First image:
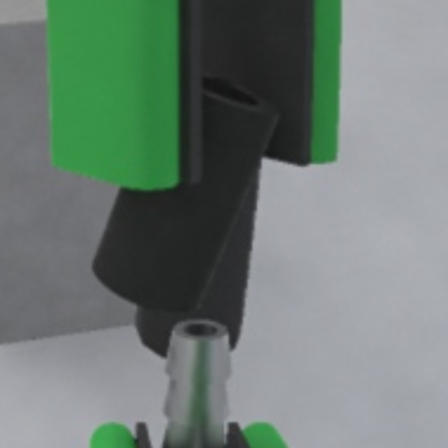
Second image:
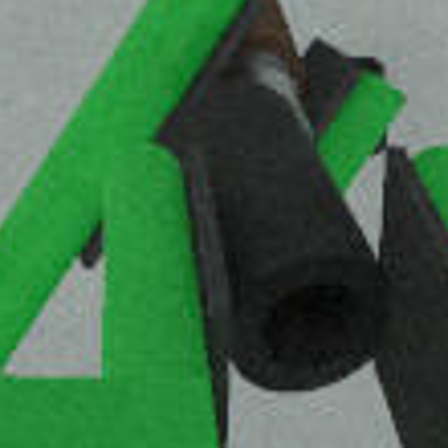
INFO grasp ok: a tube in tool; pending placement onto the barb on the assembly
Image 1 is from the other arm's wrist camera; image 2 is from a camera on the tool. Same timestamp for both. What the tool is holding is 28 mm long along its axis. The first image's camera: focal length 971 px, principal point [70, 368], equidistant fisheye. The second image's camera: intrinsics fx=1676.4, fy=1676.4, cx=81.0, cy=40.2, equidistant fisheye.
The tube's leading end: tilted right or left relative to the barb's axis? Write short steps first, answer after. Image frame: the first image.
Leading end at [145, 284]
20 mm back along its center line: [200, 146]
If it were straight, that would be at [148, 134]
The difference has a component of 52.1 px right
At about 8.09 px/mm, that's 52.1 / 8.09 = 6.4 mm
Its tail end leans asin(6.4 / 20) = 19° that way, so its leading end points left
Final answer: Left
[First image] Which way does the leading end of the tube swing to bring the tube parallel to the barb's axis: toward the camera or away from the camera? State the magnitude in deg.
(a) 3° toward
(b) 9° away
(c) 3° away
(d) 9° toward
a
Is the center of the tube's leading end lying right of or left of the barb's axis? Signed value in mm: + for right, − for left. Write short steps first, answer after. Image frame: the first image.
Leading end at [145, 284], barb at [200, 329]
Gap along the axis ≈ 6.2 mm
Pushed straight on, it lands at [144, 328]
Its miss has a component of 55.7 px left
Scale that way ≈ 7.52 px/mm
Offset = 55.7 / 7.52 = 7.4 mm
Final answer: -7.4
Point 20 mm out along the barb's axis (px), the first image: [206, 183]
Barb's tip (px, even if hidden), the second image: [276, 165]
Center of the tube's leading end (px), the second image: [225, 144]
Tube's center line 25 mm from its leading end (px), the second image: [303, 306]
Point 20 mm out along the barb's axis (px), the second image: [297, 244]
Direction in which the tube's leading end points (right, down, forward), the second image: [-0.20, -0.51, 0.84]
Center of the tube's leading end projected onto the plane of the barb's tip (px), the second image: [220, 123]
